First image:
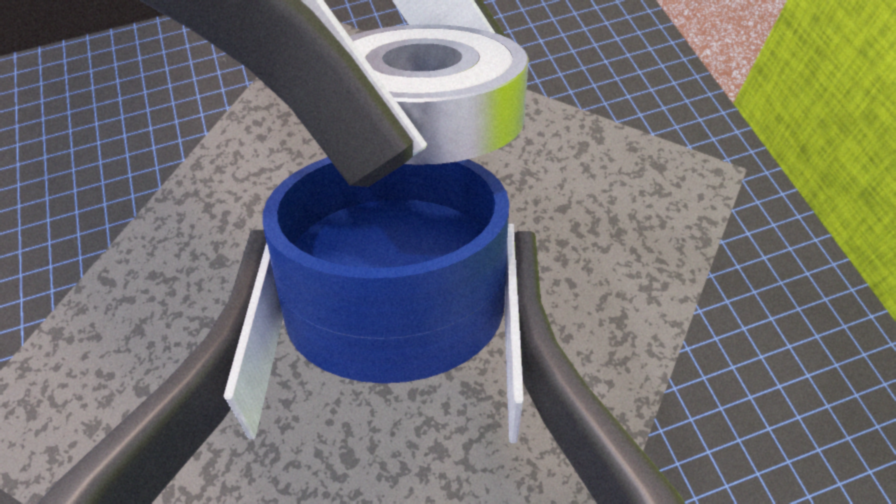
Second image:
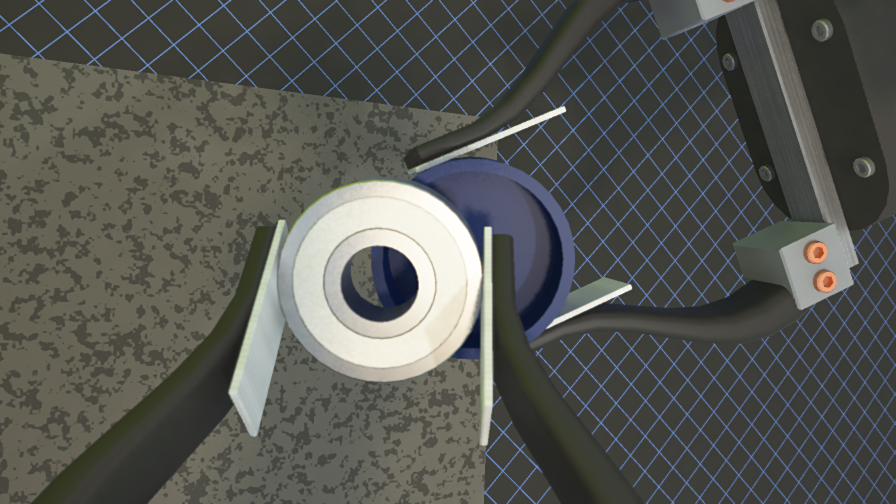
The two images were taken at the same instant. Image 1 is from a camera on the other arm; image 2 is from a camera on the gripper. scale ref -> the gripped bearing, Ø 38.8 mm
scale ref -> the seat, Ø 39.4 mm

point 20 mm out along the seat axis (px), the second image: (474, 280)
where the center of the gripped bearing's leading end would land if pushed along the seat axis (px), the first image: (426, 158)
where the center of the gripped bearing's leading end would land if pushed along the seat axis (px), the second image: (391, 263)
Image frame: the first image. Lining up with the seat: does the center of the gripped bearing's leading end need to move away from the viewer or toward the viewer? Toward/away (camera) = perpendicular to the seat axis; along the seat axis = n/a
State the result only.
toward
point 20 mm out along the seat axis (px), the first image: (378, 98)
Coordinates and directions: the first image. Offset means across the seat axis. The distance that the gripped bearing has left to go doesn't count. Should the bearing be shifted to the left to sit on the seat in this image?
Yes
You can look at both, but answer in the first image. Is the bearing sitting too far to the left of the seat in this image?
No
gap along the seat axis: 9.3 mm
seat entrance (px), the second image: (472, 261)
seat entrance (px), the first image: (387, 202)
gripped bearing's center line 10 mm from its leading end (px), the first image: (422, 65)
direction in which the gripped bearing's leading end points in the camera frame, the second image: [0.02, -0.16, 0.99]
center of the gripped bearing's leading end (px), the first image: (424, 115)
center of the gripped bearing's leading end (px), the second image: (386, 272)
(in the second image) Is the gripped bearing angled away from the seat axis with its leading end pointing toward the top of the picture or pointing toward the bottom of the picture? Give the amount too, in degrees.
0.2° down
